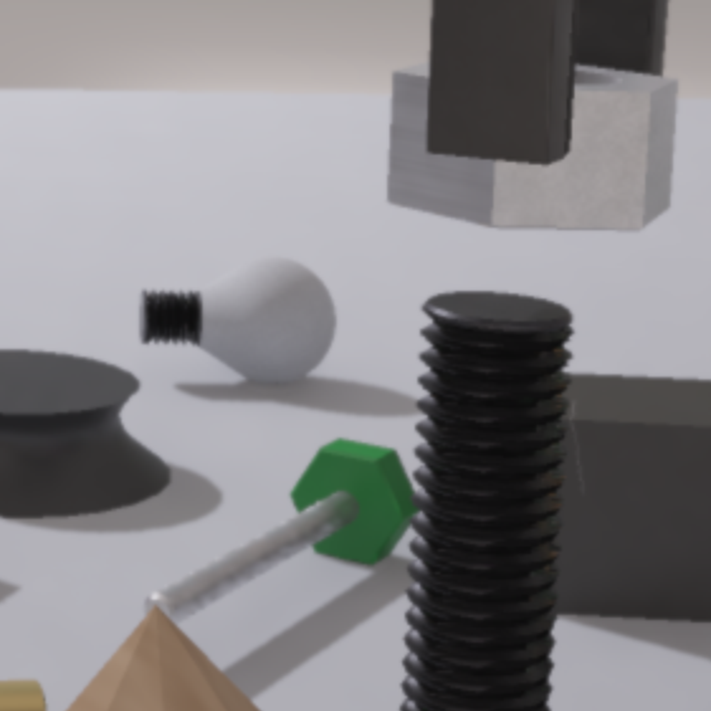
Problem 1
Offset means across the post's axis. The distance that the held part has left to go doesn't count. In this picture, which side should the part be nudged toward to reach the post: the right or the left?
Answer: It should be nudged toward the left.
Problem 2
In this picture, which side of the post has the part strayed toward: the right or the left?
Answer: It has strayed toward the right.
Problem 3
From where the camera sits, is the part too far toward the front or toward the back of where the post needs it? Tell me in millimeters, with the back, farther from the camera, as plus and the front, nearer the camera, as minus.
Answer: -2 mm
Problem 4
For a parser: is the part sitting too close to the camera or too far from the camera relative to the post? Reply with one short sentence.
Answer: It is too close to the camera.
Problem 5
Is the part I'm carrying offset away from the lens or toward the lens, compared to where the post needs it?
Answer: It's offset toward the lens.
